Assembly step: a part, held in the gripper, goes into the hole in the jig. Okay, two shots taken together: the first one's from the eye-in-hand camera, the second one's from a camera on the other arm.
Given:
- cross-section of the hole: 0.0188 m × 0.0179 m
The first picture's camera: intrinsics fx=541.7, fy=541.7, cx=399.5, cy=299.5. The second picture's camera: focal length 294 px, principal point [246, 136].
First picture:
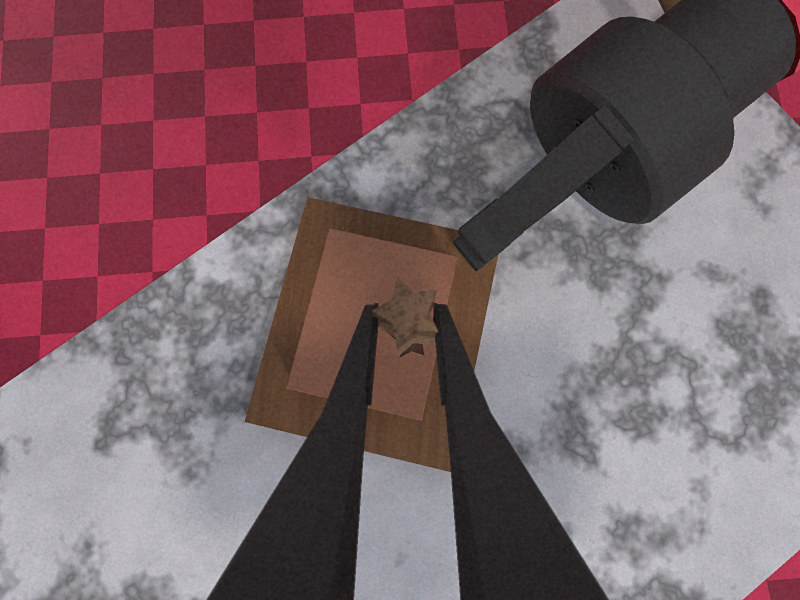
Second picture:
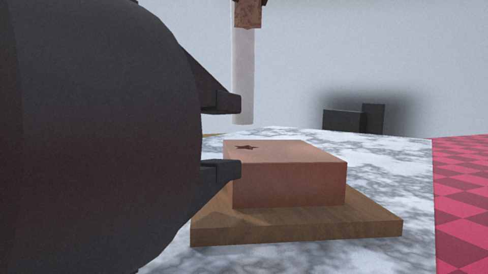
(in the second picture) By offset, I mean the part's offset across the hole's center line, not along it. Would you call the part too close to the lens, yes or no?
No
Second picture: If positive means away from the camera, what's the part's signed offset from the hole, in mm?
+5 mm
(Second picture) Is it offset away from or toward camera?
Away
